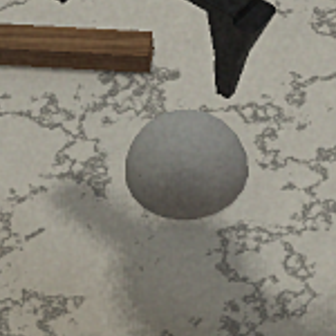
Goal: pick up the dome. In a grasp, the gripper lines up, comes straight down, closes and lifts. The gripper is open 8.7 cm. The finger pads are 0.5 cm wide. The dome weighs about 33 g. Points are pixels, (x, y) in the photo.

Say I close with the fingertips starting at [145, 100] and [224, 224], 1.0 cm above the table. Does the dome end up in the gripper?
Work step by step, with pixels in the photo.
Way in: clear.
The fingers overlap it by 2.0 cm from their tips.
Width at the pads: 5.5 cm
Once gripped, the pads press on it about 20° from head-on.
Weight: about 33 g
Center of mass: [185, 156], 0.2 cm horizontally from the middle of where it's gripped
The pads can hold that.
Answer: Yes.
